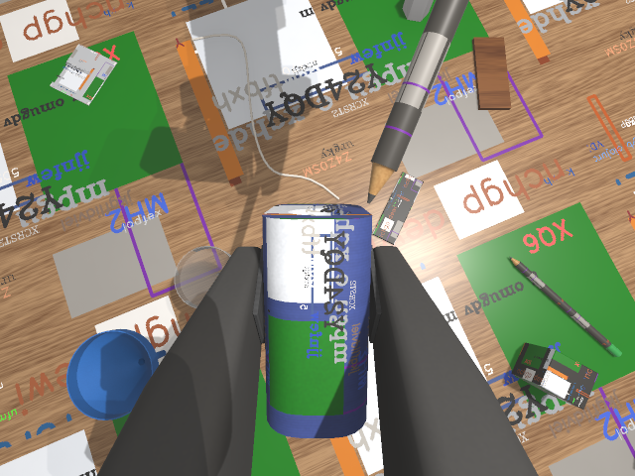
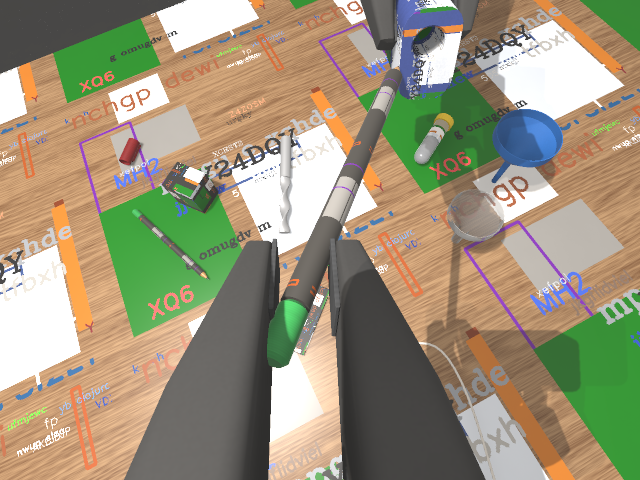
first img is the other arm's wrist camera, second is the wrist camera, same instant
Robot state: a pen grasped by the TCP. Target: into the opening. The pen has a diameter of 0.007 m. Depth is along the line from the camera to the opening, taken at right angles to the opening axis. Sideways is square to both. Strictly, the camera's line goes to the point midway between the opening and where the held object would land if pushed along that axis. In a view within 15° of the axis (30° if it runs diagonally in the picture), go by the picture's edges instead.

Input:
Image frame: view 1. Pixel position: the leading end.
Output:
[368, 203]

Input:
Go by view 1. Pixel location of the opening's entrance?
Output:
[319, 211]

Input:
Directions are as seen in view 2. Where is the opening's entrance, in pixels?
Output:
[429, 44]

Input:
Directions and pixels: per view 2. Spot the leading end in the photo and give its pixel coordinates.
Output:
[398, 66]

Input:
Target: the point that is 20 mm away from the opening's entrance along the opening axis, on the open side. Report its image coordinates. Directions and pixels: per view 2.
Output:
[441, 67]

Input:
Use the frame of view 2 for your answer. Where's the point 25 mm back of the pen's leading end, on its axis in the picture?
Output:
[385, 95]

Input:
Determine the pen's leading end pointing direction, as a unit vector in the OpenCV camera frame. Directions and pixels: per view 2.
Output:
[0.32, -0.73, 0.61]

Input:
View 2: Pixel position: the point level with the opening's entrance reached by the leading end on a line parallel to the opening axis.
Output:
[397, 65]

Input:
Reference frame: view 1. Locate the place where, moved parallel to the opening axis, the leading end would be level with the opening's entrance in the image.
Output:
[368, 209]

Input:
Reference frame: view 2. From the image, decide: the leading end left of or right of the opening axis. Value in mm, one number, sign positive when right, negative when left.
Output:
-14

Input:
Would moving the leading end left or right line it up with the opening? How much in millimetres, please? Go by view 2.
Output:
14 mm right

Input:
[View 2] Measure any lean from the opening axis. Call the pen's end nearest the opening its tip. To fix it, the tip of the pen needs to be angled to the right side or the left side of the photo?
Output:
It needs to be angled to the left side.

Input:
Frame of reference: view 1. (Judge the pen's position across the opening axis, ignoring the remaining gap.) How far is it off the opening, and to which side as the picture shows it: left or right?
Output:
12 mm to the right

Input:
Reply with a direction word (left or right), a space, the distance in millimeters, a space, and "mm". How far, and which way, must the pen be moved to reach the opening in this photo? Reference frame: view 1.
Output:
left 12 mm
